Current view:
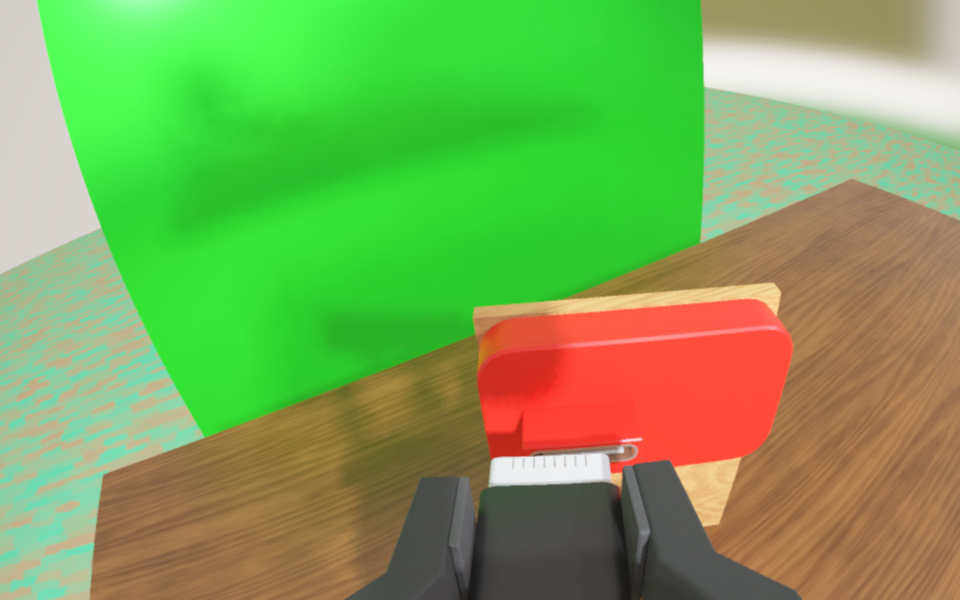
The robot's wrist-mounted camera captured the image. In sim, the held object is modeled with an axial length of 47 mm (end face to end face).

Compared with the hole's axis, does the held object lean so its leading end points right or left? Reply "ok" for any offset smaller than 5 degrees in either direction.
ok

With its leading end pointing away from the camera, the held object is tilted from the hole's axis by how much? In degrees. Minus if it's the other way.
0

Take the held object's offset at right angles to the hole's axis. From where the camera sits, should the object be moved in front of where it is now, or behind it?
behind

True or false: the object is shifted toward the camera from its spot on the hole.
True

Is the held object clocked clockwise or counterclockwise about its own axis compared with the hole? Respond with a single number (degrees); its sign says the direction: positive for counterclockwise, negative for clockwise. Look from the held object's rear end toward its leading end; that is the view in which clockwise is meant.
-1

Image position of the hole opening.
(583, 456)

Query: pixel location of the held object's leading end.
(549, 461)

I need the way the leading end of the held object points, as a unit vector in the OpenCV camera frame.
[0.09, -0.52, 0.85]

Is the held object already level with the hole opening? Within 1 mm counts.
No

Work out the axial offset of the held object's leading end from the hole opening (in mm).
14 mm

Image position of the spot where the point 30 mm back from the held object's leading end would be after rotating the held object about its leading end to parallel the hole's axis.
(553, 566)

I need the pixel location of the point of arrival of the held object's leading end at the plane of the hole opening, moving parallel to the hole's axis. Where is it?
(547, 422)
